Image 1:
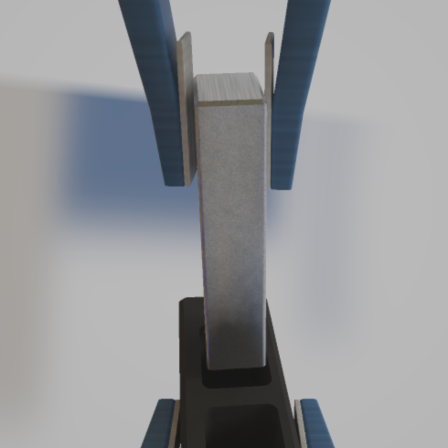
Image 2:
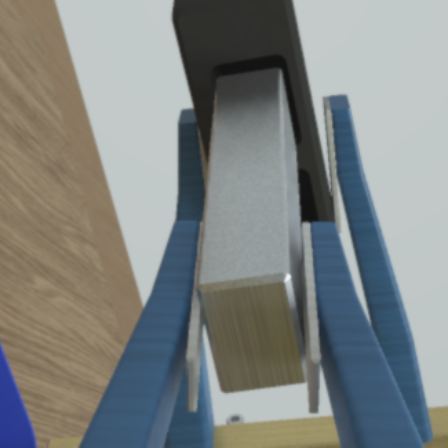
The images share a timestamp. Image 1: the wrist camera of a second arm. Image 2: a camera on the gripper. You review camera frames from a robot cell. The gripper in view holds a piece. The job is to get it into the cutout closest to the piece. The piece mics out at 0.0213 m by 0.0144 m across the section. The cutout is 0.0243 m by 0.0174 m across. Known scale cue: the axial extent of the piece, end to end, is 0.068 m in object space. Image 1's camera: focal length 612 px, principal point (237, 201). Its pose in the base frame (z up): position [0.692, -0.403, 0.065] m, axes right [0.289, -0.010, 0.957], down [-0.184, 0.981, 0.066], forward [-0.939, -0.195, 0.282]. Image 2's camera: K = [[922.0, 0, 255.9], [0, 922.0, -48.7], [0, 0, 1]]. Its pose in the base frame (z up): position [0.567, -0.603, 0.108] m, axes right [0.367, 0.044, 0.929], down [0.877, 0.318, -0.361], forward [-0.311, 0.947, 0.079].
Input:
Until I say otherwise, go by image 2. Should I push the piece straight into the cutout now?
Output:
Yes. It's lined up and straight, so guide it straight in.

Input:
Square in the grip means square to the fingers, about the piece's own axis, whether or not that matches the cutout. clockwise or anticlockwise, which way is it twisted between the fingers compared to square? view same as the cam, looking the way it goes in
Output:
anticlockwise
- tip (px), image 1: (233, 342)
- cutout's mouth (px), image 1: (233, 353)
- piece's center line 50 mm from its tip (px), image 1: (229, 166)
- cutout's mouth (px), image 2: (256, 106)
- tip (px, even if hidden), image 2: (256, 112)
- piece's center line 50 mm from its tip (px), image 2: (255, 259)
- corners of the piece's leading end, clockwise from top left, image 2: (220, 78), (277, 69), (291, 146), (236, 154)
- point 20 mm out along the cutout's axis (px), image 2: (259, 155)
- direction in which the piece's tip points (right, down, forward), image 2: [0.01, -0.34, 0.94]
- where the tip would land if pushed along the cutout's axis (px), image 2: (256, 105)
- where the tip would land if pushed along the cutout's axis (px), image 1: (233, 352)
